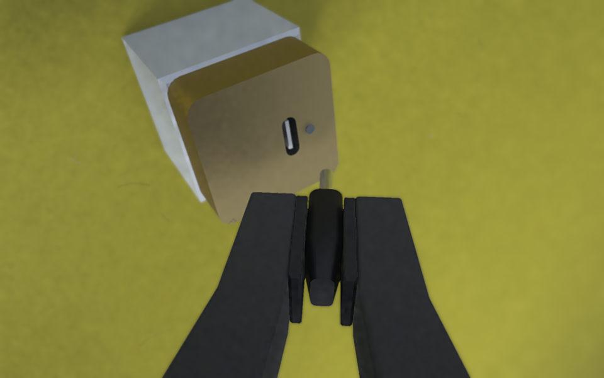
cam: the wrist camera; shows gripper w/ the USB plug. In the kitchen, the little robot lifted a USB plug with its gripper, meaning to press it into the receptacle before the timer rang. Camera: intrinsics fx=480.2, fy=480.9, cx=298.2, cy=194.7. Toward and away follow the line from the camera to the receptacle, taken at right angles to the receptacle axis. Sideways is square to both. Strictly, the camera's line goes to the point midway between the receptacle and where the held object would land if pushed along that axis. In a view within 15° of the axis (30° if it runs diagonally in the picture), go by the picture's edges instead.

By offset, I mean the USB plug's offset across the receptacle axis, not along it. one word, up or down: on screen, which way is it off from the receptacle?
down
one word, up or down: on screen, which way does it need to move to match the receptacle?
up
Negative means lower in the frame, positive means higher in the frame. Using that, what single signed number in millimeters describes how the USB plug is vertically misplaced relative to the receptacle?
-2.3 mm
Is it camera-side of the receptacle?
No.
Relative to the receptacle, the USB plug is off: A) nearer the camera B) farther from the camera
B
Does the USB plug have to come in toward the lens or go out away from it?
in
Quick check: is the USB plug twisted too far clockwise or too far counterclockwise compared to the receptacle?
clockwise
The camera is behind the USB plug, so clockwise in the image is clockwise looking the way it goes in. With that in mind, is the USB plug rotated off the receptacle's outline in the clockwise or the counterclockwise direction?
It's rotated off in the clockwise direction.
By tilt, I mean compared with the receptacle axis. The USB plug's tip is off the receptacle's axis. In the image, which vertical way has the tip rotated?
Up
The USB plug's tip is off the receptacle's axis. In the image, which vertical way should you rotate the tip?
Down
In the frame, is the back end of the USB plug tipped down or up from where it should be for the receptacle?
down
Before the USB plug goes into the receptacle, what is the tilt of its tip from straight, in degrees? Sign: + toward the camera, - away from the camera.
-20°
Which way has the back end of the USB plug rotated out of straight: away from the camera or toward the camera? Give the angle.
Toward the camera, 20°
